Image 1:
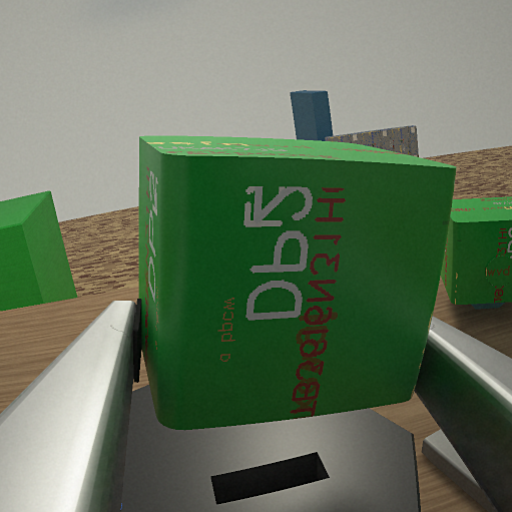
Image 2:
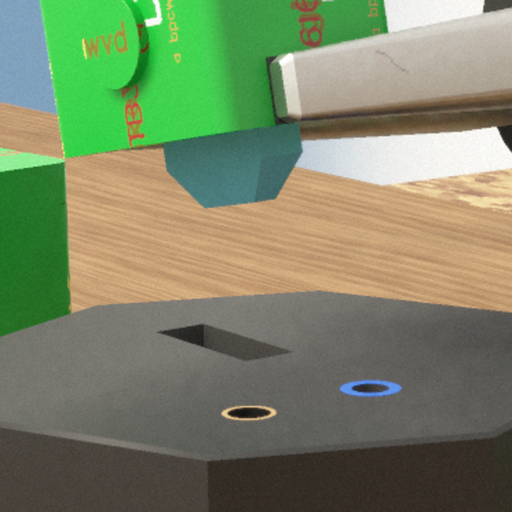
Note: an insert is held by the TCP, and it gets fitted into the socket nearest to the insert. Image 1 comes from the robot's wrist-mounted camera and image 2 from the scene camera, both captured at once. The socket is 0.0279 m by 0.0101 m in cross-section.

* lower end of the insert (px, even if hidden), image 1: (261, 411)
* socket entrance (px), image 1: (269, 478)
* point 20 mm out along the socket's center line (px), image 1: (263, 416)
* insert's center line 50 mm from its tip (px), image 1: (285, 172)
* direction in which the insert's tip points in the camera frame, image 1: [-0.02, 0.95, 0.30]
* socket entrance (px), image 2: (224, 341)
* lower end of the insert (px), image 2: (239, 203)
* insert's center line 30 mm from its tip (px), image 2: (214, 30)
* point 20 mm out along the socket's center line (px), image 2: (221, 229)
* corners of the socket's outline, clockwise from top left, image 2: (156, 331), (203, 323), (294, 352), (246, 361)
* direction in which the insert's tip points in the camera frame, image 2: [0.15, 0.99, 0.09]
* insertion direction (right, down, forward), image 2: [0.02, 0.97, 0.25]
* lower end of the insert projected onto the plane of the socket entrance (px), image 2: (242, 340)
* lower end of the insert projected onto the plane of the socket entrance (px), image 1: (268, 487)

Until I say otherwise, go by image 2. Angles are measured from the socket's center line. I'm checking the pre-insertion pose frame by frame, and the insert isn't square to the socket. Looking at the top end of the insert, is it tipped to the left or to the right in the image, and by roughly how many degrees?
To the left, about 7.2°

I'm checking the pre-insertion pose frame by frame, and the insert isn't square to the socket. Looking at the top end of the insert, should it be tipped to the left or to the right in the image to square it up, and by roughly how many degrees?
To the right, about 7.2°

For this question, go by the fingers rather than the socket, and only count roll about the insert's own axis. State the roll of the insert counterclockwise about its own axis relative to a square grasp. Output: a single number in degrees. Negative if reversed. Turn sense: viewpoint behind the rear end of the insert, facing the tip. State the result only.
7.8

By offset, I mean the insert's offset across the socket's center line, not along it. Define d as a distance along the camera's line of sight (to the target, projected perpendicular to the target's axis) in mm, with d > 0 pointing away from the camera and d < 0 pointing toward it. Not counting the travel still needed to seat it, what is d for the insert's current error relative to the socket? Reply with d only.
1.1

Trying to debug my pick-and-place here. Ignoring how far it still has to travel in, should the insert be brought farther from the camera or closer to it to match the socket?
Closer

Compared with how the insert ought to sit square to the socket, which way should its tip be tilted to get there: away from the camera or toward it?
Away from the camera

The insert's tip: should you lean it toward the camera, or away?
away

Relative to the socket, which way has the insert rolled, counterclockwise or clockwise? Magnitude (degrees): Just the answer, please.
counterclockwise, 4.2°

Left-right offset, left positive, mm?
-3.2 mm

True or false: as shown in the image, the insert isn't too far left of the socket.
True
